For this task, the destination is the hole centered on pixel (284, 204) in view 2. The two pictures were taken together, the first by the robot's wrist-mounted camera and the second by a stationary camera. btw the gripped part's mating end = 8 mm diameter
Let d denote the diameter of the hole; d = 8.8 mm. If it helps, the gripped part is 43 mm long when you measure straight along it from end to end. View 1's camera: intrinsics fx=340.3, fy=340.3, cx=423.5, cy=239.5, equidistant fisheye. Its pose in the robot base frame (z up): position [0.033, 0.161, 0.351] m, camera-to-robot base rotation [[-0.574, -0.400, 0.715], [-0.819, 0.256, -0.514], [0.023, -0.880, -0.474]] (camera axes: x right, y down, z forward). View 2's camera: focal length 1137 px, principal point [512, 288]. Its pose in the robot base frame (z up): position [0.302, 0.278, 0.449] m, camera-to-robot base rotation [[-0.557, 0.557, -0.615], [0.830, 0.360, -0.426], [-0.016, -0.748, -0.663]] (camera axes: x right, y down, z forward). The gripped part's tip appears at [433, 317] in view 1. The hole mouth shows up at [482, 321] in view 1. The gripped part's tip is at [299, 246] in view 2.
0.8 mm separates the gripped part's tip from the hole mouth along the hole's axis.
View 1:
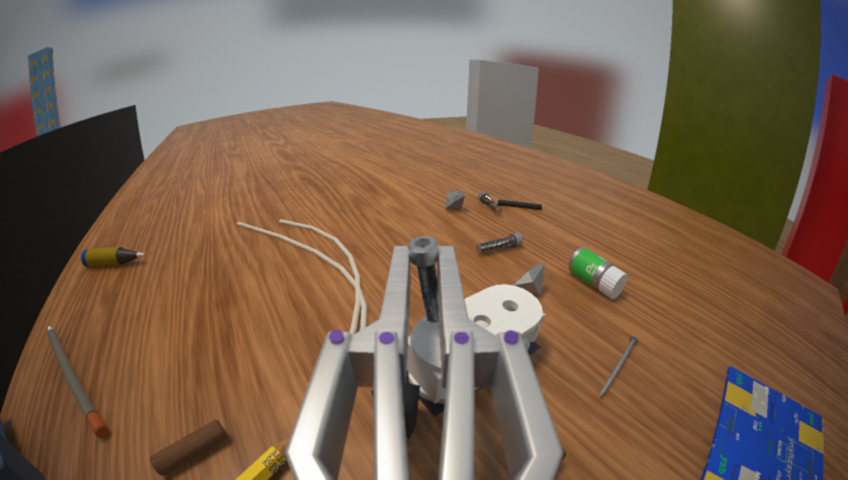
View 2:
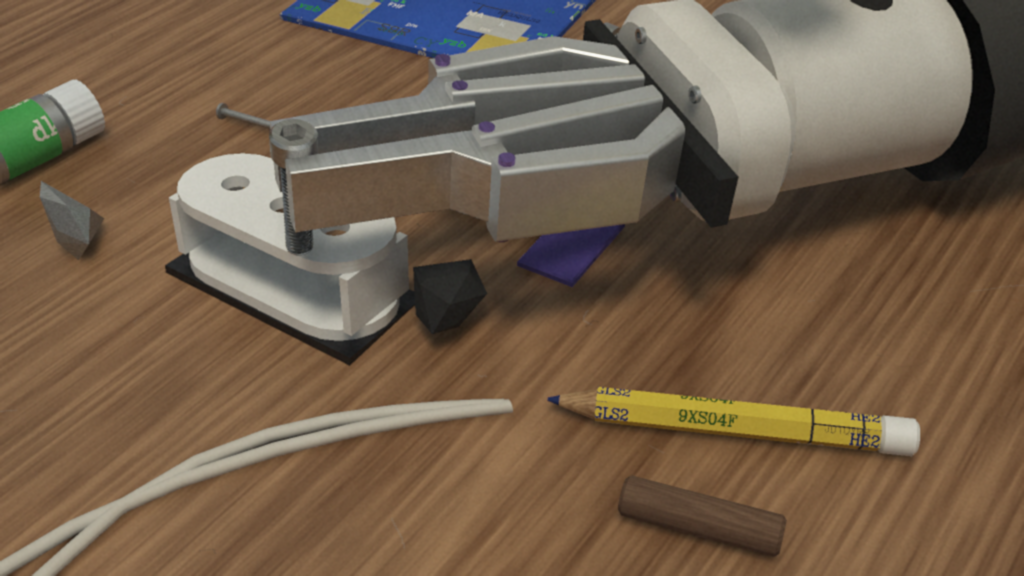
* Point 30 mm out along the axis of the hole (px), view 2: [274, 117]
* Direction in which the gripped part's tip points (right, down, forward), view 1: [0.13, 0.84, 0.53]
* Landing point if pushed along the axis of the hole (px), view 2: [299, 248]

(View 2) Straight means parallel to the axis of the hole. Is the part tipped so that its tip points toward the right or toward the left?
Its tip points toward the left.

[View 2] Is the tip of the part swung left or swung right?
It's swung left.

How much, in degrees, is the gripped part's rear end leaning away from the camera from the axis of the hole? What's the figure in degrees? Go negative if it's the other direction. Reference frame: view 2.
-11
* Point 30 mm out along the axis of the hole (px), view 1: [494, 272]
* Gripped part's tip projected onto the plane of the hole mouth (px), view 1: [433, 318]
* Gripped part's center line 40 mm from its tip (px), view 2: [293, 140]

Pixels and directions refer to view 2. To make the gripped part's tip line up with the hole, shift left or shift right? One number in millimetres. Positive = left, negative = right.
3.1

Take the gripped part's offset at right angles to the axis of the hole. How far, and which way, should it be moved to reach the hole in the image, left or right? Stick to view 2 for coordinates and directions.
3.1 mm left

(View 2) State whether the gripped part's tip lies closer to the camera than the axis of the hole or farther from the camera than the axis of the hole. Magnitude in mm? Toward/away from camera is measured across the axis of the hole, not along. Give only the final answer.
Closer, 23.5 mm

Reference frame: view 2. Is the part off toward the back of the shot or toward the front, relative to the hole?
Toward the front
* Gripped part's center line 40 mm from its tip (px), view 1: [423, 248]
